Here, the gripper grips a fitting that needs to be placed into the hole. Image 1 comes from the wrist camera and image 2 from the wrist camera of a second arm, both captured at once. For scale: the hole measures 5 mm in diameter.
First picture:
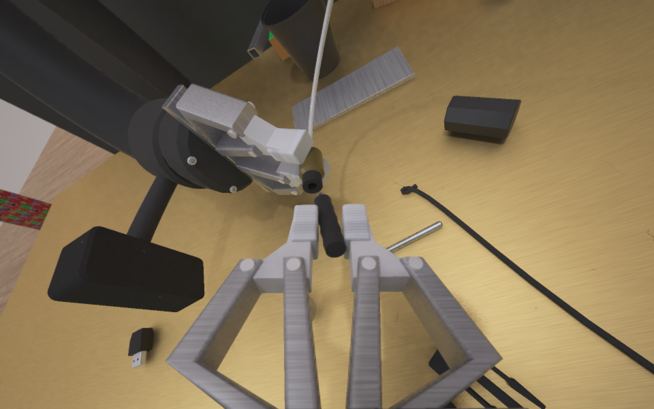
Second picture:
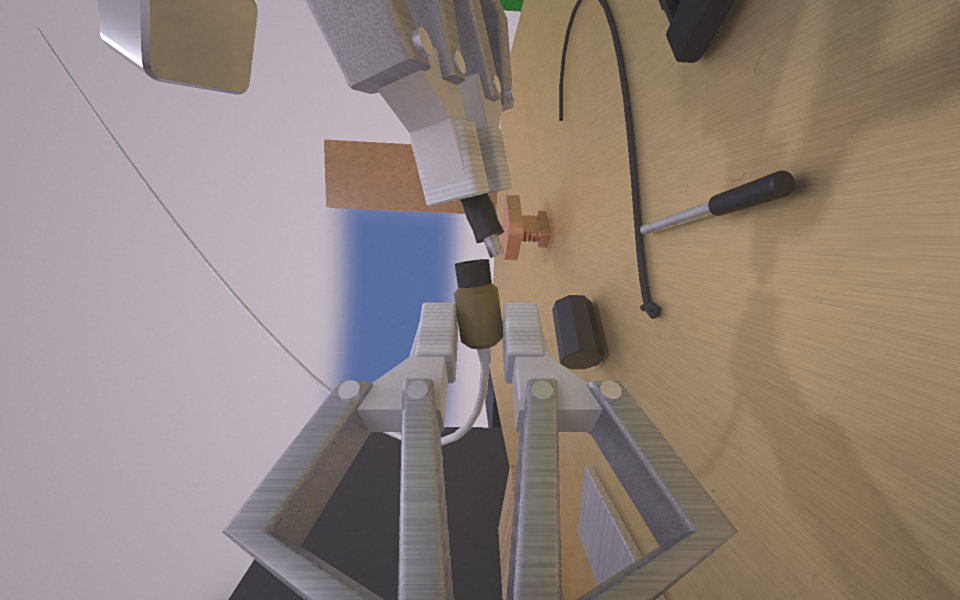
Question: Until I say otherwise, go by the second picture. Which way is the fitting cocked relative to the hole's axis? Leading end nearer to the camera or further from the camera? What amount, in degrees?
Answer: 12 degrees nearer
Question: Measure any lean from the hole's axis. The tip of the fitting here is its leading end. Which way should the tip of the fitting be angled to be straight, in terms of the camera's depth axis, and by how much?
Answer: Away from the camera, 12°
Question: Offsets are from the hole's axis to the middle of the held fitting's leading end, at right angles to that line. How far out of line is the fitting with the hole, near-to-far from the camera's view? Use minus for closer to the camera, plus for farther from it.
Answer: +0.9 mm
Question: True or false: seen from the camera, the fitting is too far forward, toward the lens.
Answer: False
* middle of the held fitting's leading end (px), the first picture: (321, 196)
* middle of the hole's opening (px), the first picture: (312, 186)
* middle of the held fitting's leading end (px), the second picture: (497, 255)
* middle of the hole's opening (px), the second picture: (471, 261)
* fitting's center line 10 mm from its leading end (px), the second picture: (484, 221)
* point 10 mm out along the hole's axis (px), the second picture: (466, 225)
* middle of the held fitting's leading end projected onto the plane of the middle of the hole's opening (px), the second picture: (497, 258)
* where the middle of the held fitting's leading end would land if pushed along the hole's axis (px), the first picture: (321, 194)
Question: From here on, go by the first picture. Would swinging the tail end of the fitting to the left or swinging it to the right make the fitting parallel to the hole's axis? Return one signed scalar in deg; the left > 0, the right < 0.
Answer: 5
